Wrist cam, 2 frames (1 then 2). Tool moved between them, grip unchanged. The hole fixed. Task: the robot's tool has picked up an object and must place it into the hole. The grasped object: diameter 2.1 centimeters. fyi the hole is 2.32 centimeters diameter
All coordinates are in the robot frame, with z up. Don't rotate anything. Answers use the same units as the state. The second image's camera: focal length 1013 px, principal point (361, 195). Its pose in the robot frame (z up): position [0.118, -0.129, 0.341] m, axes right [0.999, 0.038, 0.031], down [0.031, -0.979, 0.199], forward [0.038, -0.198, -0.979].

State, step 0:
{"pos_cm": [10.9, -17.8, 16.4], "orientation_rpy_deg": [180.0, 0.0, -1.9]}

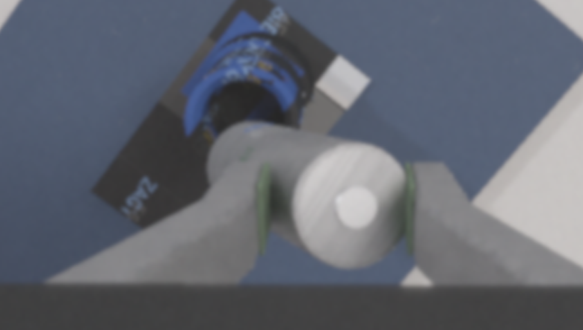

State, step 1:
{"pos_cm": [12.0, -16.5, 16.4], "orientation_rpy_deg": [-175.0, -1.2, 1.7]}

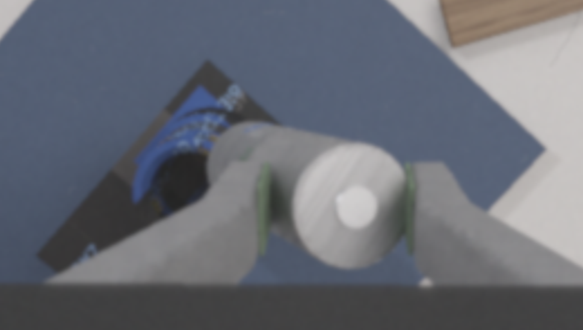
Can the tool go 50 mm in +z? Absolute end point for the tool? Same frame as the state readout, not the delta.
[12.0, -16.5, 21.4]
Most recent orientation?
[-175.0, -1.2, 1.7]
